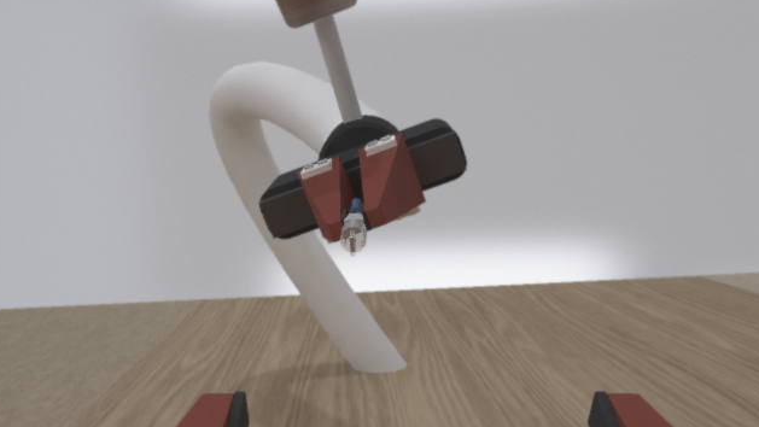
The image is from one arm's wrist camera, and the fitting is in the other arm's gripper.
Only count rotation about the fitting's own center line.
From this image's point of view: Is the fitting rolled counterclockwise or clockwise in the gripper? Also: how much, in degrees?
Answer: clockwise, 17°
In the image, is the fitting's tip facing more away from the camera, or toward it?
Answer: toward
